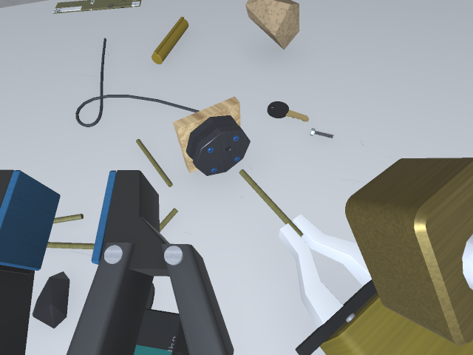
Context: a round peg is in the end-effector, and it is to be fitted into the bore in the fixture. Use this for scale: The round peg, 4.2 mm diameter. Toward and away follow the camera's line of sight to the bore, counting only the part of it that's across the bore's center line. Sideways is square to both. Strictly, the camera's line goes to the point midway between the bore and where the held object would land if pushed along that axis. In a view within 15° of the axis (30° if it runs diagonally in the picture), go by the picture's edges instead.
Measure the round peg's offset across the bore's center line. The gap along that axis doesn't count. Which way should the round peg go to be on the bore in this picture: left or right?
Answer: right

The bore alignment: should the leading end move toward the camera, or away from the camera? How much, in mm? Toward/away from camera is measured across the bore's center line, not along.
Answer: toward, 0.2 mm

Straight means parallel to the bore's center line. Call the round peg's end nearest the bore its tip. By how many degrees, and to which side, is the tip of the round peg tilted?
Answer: 6° to the left

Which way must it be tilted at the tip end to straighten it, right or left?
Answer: right
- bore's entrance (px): (228, 148)
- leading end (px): (241, 171)
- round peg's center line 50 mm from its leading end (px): (287, 221)
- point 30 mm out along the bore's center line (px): (248, 176)
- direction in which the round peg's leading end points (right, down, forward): [-0.59, -0.66, 0.47]
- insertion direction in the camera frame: [-0.50, -0.71, 0.50]
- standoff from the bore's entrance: 23.0 mm
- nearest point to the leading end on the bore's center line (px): (243, 169)
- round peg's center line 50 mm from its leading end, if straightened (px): (281, 226)
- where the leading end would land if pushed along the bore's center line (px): (226, 150)
